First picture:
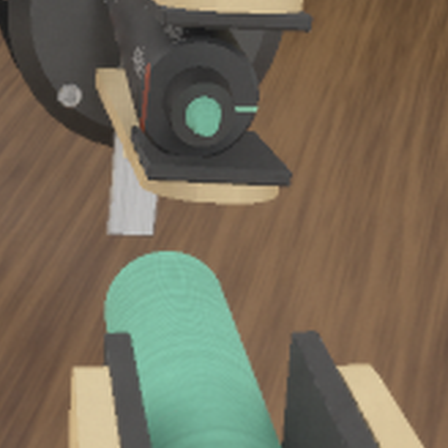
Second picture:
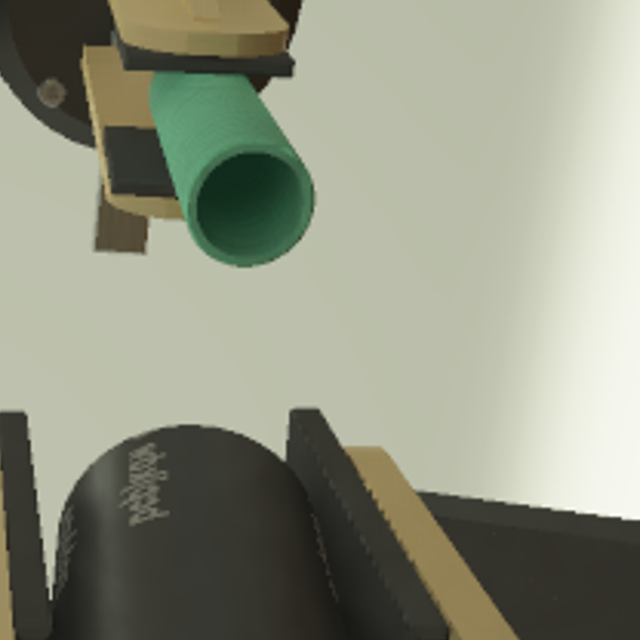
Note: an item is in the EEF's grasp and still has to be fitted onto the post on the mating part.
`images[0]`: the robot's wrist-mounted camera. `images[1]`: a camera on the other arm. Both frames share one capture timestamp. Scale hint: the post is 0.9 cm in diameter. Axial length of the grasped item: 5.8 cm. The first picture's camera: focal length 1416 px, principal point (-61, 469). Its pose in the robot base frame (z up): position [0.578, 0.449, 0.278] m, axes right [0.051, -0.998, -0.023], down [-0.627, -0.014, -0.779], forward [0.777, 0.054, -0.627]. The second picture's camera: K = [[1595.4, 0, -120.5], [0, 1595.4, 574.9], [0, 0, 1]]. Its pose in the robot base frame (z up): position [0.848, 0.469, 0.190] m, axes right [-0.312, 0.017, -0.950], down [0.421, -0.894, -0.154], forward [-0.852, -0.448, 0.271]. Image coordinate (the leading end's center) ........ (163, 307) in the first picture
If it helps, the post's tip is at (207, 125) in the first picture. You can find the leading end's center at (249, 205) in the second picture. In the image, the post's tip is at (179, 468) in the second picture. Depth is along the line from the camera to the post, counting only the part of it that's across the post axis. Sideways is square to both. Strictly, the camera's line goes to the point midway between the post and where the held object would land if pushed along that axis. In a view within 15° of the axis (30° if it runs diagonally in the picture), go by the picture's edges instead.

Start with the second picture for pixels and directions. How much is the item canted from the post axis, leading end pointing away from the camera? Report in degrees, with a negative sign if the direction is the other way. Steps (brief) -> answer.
Leading end at (249, 205)
50 mm back along its center line: (202, 105)
If it were straight, that would be at (220, 106)
The difference has a component of 5.3 px nearer to the camera
At about 8.51 px/mm, that's 5.3 / 8.51 = 0.6 mm
Its tail end leans asin(0.6 / 50) = 1° that way, so its leading end points further from the camera
Answer: 1
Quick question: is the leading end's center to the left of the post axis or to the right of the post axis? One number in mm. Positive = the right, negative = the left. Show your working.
Leading end at (249, 205), post at (179, 468)
Gap along the axis ≈ 43.2 mm
Pushed straight on, it lands at (294, 357)
Its miss has a component of 131.7 px to the right
Scale that way ≈ 14.97 px/mm
Offset = 131.7 / 14.97 = 8.8 mm
Answer: 8.8
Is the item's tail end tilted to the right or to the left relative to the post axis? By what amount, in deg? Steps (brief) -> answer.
Leading end at (249, 205)
50 mm back along its center line: (202, 105)
If it were straight, that would be at (220, 106)
The difference has a component of 18.3 px to the left
At about 8.68 px/mm, that's 18.3 / 8.68 = 2.1 mm
Its tail end leans asin(2.1 / 50) = 2° that way, so its leading end points to the right
Answer: left, 2°
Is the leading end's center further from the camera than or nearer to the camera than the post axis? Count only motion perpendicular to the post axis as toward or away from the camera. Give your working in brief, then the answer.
The second picture: leading end at (249, 205), post at (179, 468)
The first picture: leading end at (163, 307), post at (207, 125)
Let g be the gap along the axis, d the offset away from the second picture's camera, and s the offset to the right in the second picture
s ≈ 8.8 mm
In the second picture it looks 23.3 mm out along the axis: 0.38 g - 0.92 d + 0.09 s = 23.3
In the first picture it looks 14.4 mm out along the axis: 0.28 g + 0.64 d + 0.71 s = 14.4
Solving: g = 43.7 mm, d = -6.4 mm
Answer: nearer
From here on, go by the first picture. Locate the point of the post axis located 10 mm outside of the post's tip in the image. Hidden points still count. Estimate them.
(217, 147)
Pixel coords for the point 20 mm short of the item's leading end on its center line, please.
(183, 384)
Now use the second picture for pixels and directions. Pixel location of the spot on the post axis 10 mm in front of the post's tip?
(175, 417)
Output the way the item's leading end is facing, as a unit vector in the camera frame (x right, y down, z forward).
[-0.09, 0.45, -0.89]
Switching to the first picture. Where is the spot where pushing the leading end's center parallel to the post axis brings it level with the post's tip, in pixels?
(134, 178)
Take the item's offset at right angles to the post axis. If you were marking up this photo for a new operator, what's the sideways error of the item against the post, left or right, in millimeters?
Left, 10.4 mm
